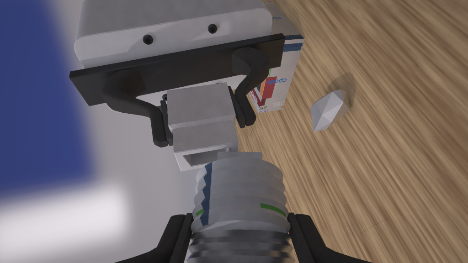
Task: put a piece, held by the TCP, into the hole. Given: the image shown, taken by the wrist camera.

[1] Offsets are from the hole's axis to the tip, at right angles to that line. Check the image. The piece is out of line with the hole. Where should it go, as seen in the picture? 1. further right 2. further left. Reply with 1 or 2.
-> 2
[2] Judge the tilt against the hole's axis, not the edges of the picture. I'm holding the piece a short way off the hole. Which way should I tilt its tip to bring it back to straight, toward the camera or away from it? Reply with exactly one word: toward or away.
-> toward
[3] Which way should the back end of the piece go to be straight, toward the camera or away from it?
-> Away from the camera, by 3°.
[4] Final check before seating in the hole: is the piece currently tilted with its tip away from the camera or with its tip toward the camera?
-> It is tilted with its tip 3° away from the camera.
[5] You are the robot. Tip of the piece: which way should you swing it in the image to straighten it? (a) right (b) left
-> b
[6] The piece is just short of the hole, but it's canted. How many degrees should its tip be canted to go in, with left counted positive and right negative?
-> +11°
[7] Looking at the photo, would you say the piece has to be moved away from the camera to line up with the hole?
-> No
